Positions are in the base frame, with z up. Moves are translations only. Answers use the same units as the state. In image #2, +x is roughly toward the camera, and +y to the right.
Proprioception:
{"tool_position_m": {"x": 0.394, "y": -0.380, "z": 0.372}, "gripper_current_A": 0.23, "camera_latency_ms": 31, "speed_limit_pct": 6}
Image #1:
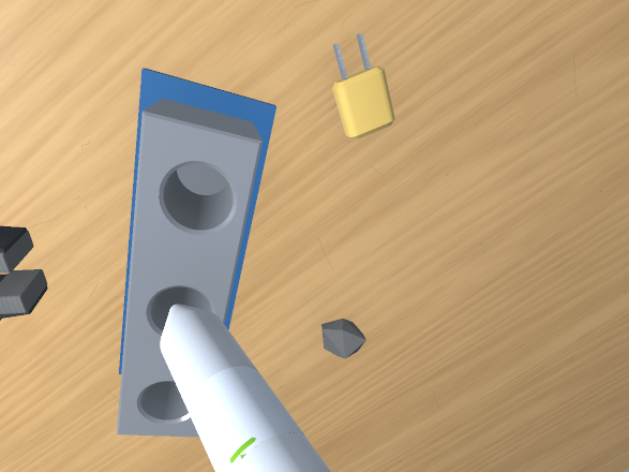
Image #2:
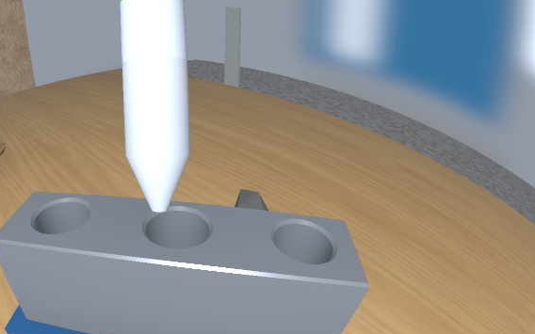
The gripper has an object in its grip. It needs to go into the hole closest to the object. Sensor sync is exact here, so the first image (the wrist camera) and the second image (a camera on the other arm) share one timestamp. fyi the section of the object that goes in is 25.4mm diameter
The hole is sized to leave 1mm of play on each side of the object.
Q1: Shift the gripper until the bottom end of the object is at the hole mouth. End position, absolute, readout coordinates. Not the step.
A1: {"x": 0.394, "y": -0.372, "z": 0.364}
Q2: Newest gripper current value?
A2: 0.23 A
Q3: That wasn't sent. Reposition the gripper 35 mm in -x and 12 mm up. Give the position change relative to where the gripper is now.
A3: {"x": -0.035, "y": 0.000, "z": 0.012}
